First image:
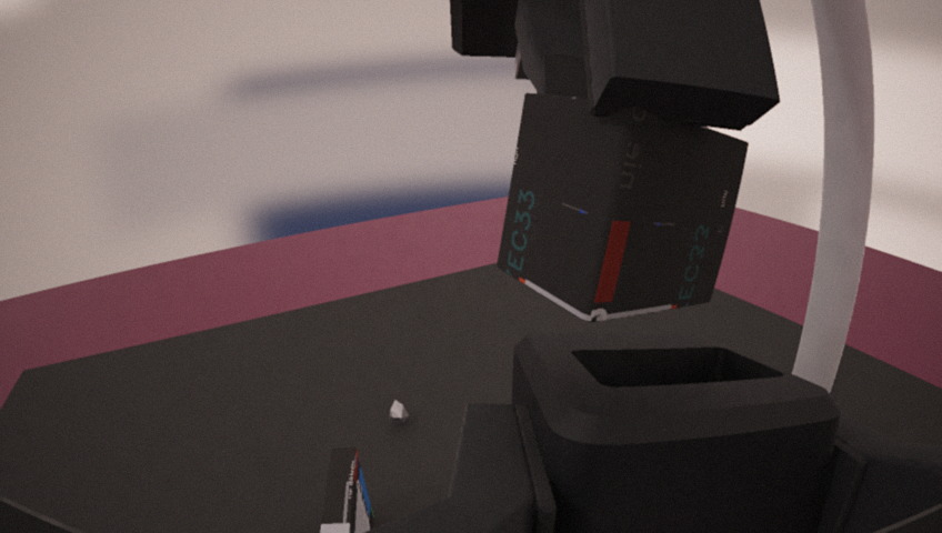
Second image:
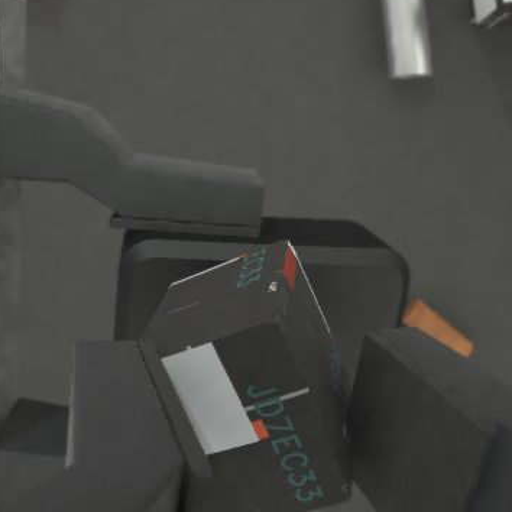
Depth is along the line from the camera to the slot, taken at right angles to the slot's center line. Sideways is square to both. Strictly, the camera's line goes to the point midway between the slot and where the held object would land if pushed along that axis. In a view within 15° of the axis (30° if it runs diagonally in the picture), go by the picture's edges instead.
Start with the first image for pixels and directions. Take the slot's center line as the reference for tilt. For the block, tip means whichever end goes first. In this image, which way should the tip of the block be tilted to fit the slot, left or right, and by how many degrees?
Right, 12 degrees
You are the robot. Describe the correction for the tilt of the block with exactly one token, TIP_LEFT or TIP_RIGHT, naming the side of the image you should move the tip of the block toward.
TIP_RIGHT
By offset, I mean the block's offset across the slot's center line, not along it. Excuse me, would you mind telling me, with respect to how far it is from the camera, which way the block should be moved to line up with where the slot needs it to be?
Farther from the camera
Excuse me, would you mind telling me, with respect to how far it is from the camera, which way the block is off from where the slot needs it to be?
Too near the camera
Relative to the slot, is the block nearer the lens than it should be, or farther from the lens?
Nearer
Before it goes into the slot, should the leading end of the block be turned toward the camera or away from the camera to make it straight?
toward
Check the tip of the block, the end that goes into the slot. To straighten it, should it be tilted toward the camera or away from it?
Toward the camera
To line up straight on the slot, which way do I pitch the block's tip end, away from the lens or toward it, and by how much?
Toward the lens, 11°
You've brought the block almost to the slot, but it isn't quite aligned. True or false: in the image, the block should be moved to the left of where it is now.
False
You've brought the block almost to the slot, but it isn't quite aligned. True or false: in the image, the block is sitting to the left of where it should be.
True
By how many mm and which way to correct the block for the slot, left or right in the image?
10.9 mm right
